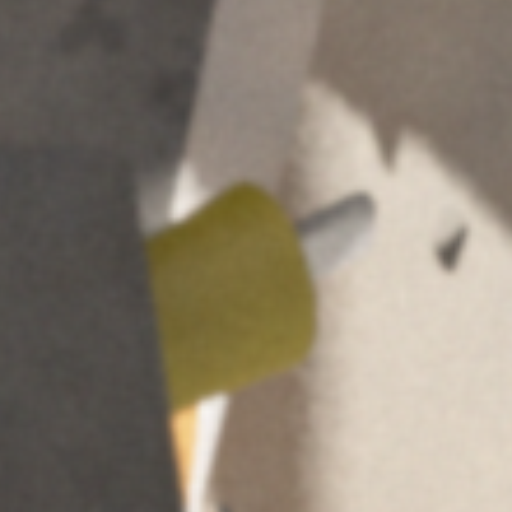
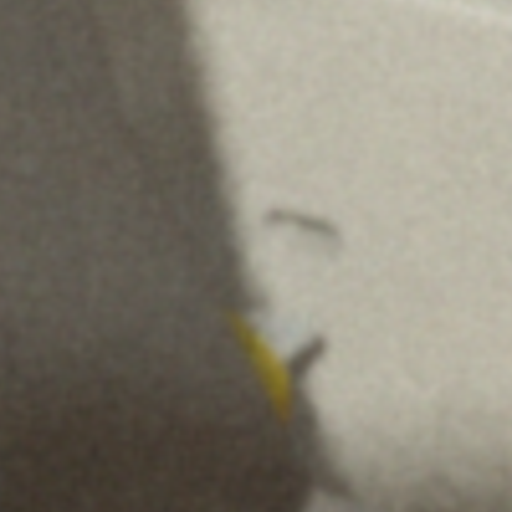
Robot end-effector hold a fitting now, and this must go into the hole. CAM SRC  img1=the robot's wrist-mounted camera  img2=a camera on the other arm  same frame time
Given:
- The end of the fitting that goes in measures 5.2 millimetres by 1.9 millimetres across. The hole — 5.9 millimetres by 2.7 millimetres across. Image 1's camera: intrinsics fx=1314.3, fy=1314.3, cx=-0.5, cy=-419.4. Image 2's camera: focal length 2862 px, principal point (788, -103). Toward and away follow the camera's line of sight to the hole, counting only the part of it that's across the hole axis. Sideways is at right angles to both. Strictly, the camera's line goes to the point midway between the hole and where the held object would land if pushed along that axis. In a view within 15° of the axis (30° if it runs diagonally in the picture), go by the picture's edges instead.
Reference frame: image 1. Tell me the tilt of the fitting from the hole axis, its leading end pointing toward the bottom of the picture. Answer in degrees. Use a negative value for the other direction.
-9

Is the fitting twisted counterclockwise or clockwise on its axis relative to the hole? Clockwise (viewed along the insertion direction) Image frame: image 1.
counterclockwise

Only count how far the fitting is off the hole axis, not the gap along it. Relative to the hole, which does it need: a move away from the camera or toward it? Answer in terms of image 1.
toward

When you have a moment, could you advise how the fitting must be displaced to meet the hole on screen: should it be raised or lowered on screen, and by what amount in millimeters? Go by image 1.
Lowered, 2.5 mm

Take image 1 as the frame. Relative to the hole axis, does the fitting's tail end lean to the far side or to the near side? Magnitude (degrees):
5° to the near side

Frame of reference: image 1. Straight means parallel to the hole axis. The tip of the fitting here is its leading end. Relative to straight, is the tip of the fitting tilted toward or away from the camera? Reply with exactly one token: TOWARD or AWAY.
AWAY
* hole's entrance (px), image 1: (449, 237)
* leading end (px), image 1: (365, 220)
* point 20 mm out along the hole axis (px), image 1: (204, 306)
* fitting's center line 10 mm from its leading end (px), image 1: (261, 274)
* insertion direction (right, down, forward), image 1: [0.94, -0.06, 0.34]
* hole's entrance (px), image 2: (303, 235)
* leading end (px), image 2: (280, 326)
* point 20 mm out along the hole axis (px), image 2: (104, 403)
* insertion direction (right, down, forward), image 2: [0.41, -0.36, 0.84]
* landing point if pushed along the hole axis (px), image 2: (321, 291)
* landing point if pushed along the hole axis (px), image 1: (416, 206)
